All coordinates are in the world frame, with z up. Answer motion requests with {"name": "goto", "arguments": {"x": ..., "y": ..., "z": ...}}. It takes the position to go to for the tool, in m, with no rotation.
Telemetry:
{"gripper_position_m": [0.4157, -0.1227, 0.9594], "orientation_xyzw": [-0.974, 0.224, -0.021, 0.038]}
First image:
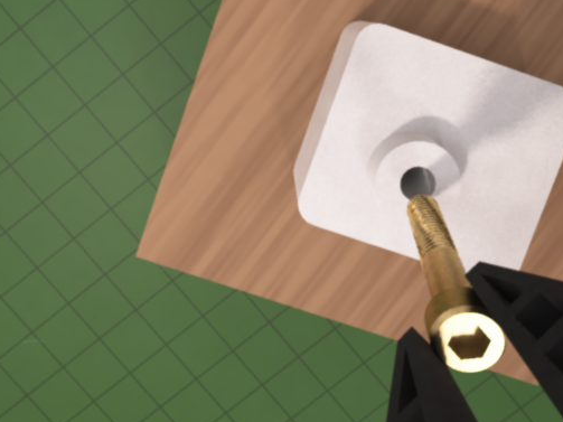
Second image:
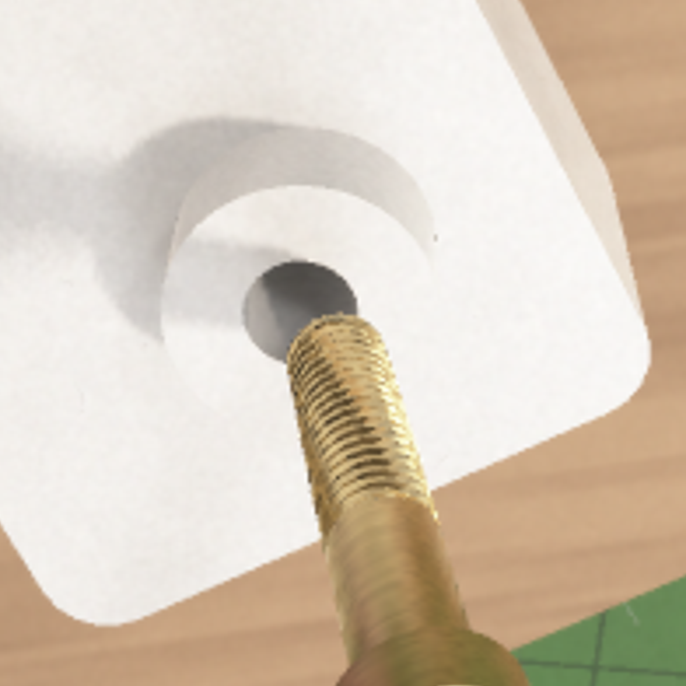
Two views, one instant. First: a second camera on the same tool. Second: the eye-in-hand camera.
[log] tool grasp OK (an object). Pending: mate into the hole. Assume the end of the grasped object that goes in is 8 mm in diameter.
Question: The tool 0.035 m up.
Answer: {"name": "goto", "arguments": {"x": 0.4157, "y": -0.1227, "z": 0.9944}}
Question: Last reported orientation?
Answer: [-0.974, 0.224, -0.021, 0.038]
